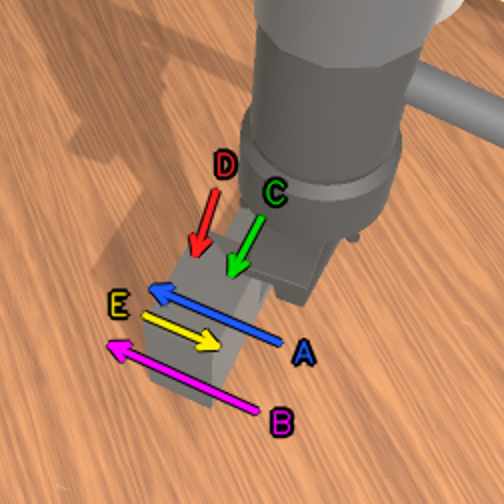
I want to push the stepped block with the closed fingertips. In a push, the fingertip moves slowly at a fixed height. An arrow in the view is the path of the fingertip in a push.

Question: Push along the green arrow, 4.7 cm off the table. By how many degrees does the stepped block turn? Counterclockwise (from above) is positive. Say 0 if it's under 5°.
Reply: 0
